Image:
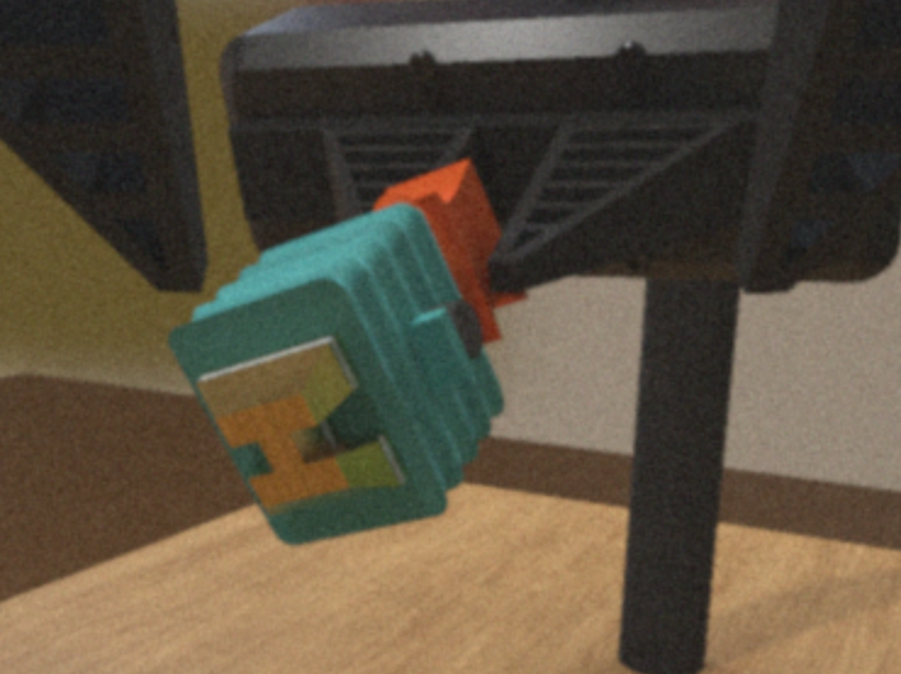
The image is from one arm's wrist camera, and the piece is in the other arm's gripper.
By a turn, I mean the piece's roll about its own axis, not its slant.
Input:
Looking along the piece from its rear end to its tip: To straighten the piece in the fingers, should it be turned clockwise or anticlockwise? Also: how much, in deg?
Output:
Anticlockwise, 18.6°

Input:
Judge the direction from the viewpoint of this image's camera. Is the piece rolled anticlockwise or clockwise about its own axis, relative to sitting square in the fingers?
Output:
Anticlockwise

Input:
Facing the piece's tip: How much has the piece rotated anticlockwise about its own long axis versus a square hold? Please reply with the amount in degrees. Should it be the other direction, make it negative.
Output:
18.6

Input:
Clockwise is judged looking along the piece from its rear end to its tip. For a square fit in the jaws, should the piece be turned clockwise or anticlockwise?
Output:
Anticlockwise
